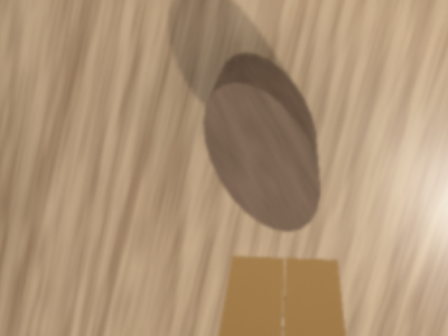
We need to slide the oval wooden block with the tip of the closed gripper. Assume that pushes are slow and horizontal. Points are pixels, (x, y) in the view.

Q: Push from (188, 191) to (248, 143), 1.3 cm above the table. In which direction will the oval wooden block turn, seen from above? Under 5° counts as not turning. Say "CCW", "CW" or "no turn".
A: no turn
